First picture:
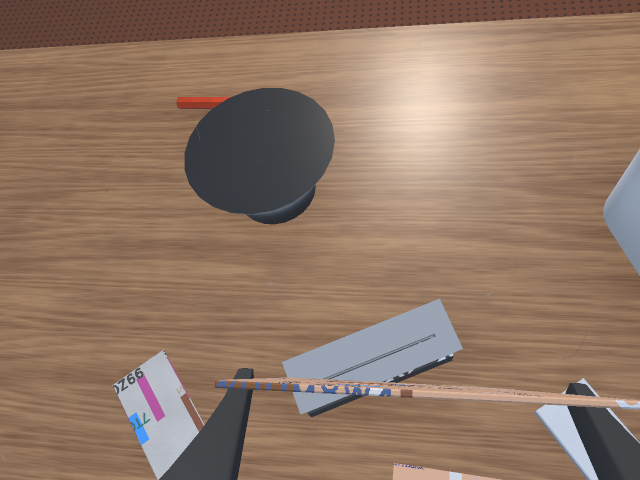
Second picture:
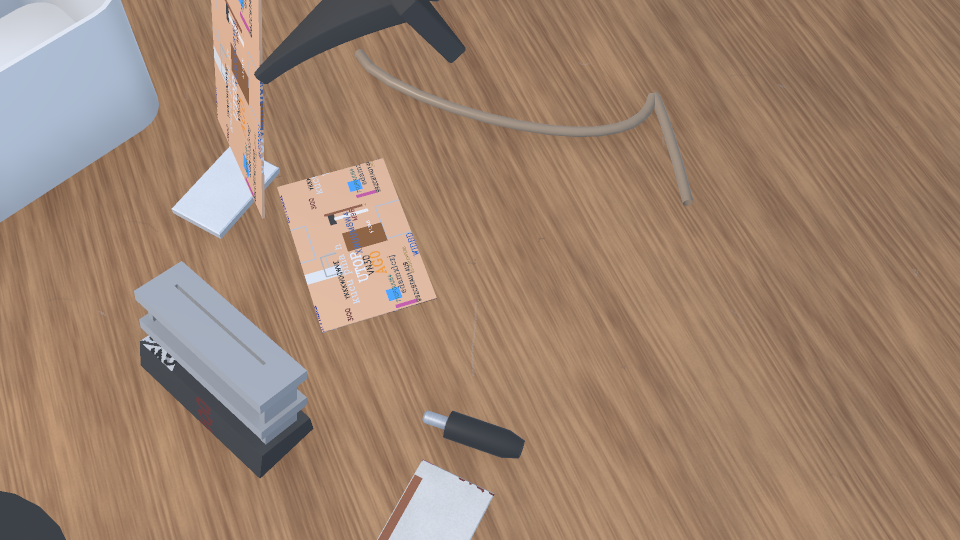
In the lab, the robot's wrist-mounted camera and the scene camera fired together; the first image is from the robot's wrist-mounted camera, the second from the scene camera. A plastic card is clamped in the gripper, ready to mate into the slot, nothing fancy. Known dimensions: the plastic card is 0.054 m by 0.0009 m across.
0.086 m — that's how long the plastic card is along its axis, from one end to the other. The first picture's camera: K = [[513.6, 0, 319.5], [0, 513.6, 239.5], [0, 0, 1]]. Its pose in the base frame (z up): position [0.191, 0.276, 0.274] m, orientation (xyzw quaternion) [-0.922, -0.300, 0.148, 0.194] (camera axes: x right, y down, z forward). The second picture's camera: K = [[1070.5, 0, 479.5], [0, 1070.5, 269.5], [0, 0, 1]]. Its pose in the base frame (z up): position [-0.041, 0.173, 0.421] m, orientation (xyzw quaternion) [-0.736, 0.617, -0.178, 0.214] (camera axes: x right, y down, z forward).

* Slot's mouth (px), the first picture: (378, 358)
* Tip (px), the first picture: (384, 383)
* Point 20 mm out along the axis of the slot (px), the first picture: (379, 354)
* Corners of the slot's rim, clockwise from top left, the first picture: (322, 378), (432, 334), (434, 337), (323, 381)
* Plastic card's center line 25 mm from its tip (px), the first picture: (392, 385)
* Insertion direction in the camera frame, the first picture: [0.09, 0.28, 0.96]
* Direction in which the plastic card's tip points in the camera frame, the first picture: [0.04, 0.25, 0.97]
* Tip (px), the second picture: (240, 166)
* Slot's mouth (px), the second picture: (219, 323)
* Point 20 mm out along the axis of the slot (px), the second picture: (216, 292)
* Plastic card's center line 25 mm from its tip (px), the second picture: (238, 109)
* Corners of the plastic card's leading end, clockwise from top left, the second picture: (218, 121), (221, 121), (263, 215), (261, 216)
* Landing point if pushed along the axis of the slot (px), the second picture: (248, 315)
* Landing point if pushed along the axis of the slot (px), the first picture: (378, 386)

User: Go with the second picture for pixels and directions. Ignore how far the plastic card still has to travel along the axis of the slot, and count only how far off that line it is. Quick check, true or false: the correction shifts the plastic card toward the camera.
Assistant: True

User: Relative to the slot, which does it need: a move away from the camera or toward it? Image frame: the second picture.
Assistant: toward

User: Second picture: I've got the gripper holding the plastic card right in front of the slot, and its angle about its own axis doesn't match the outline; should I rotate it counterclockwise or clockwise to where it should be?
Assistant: Rotate it 23.9° counterclockwise.

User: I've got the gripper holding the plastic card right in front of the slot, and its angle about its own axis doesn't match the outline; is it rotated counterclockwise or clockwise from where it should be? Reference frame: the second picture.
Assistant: It's rotated 23.9° clockwise from where it should be.

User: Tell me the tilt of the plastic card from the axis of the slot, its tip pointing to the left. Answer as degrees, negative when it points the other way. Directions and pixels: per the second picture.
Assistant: 1.0

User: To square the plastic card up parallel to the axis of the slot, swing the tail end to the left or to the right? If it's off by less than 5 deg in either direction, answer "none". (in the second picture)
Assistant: none

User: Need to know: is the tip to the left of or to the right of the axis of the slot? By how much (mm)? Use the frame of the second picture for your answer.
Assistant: 11.9 mm right

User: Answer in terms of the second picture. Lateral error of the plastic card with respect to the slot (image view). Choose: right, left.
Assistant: Right

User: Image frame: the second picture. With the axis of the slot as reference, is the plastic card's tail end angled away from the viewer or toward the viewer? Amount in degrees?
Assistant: 2.9 deg away

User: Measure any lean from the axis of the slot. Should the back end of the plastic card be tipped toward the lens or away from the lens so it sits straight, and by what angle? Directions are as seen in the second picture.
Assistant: Toward the lens, 2.9°
